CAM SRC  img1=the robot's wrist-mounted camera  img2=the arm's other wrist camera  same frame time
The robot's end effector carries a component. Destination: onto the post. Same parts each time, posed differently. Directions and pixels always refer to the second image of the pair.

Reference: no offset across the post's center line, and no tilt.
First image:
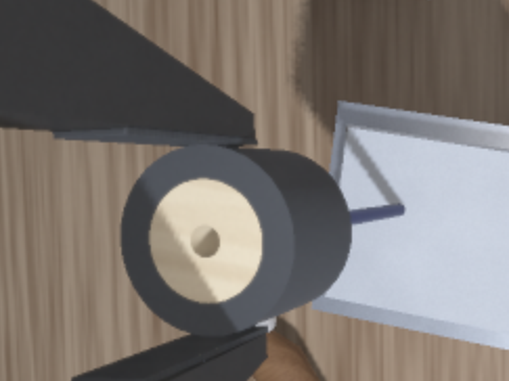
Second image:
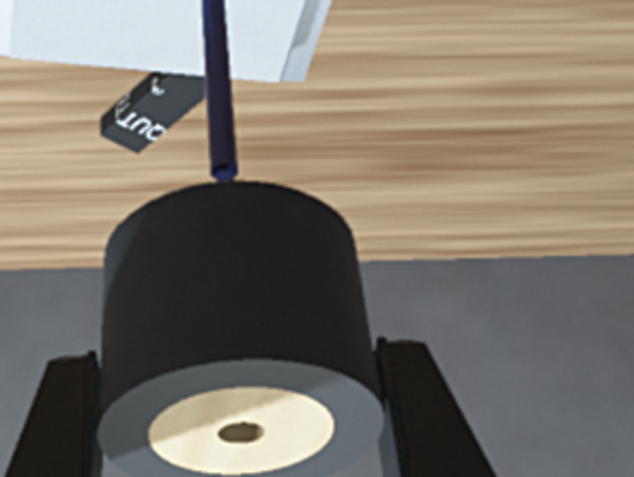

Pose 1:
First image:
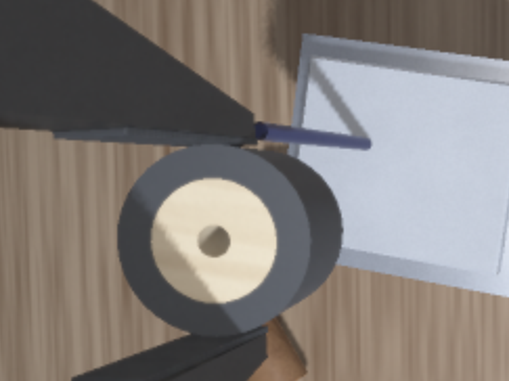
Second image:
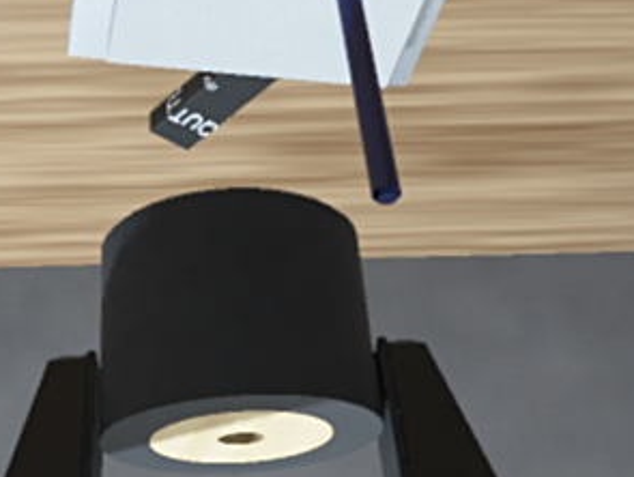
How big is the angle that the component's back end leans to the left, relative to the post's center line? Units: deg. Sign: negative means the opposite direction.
1
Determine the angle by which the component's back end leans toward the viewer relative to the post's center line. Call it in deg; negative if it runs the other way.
-10
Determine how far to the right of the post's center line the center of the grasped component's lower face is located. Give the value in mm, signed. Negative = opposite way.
-18.6
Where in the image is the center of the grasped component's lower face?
[229, 242]

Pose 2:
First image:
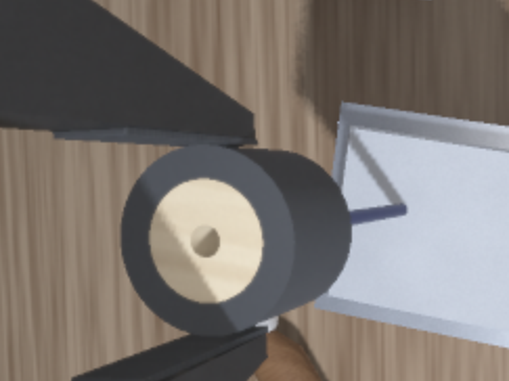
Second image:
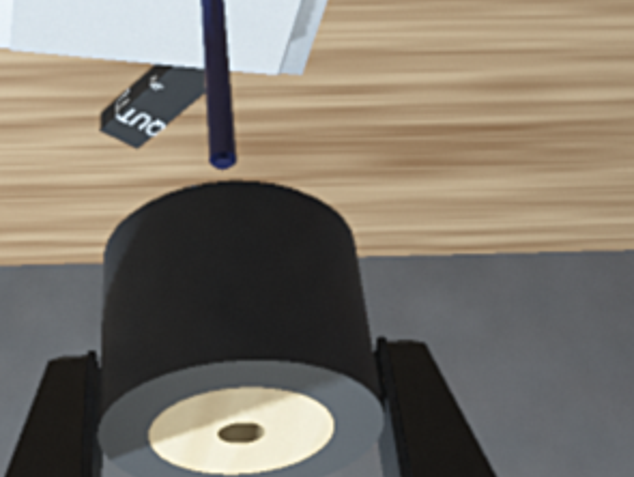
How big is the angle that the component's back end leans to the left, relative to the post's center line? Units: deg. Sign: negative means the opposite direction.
0
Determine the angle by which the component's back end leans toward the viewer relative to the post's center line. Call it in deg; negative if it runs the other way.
0
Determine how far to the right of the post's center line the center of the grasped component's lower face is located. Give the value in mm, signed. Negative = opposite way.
0.0
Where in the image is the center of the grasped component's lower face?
[229, 253]

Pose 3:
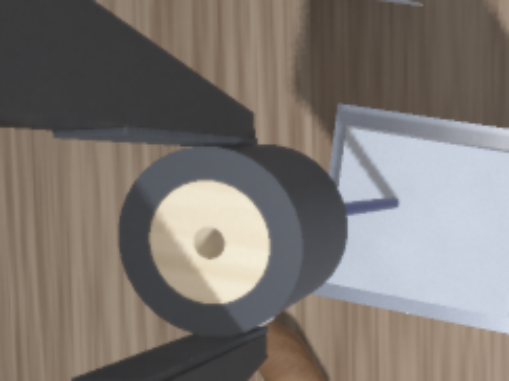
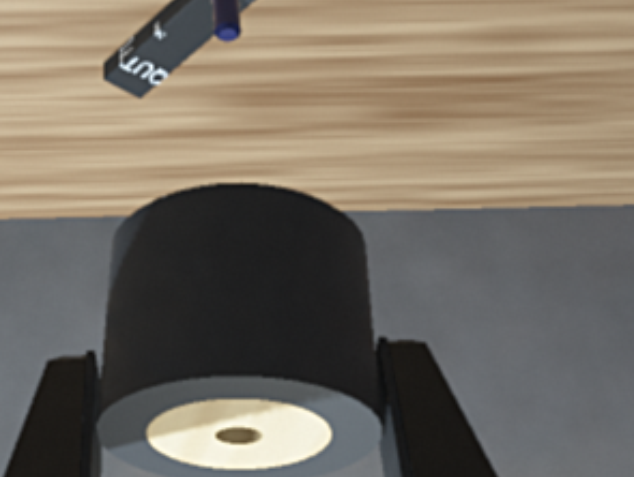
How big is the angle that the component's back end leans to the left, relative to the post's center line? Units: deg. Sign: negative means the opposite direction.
4
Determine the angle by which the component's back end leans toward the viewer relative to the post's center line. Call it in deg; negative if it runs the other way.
-4
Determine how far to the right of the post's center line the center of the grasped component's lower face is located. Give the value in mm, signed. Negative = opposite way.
-0.7
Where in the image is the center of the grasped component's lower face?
[238, 247]

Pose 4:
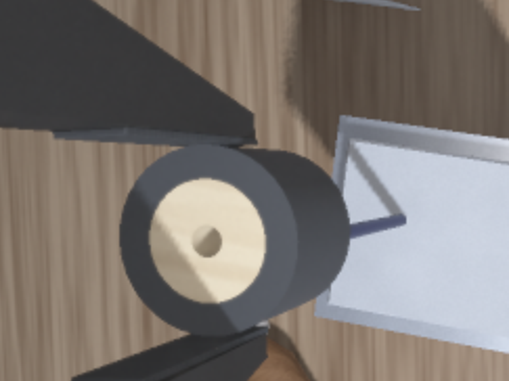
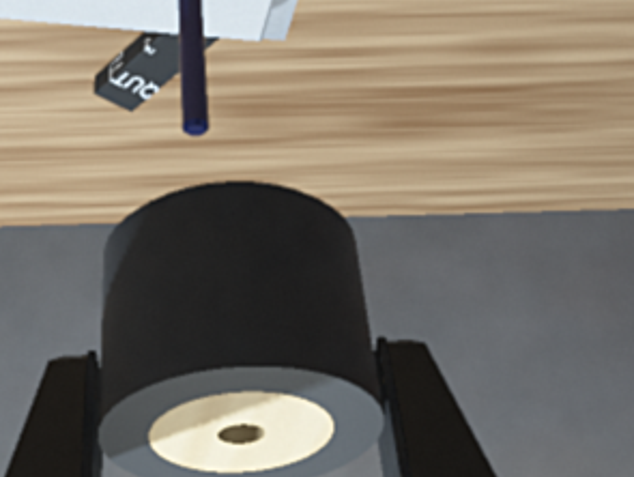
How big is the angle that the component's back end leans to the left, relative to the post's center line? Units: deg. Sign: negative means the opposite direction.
0
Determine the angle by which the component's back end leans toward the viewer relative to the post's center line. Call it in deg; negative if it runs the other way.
0
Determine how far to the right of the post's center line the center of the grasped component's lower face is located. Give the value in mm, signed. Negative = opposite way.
3.3
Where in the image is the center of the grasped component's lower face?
[229, 251]

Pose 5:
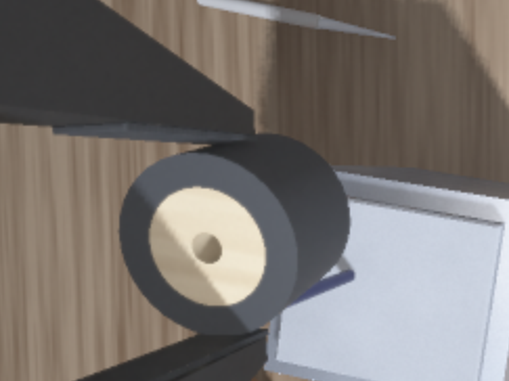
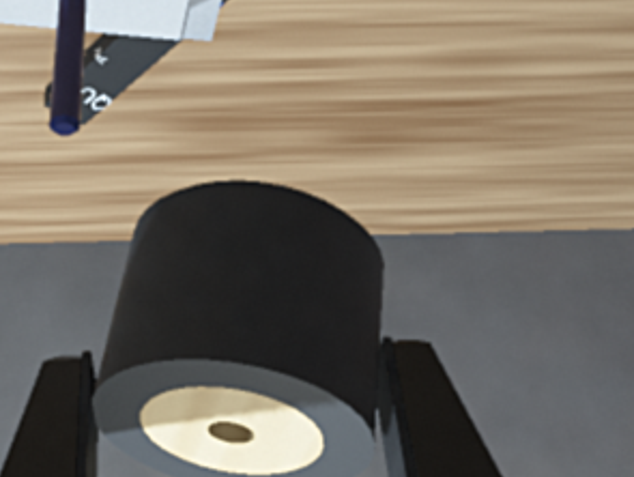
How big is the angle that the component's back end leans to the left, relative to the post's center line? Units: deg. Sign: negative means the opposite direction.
11
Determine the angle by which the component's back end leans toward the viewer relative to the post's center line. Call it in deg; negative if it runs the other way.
0
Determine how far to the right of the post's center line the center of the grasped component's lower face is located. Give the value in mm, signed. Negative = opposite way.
21.9
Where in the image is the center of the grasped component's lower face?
[257, 253]
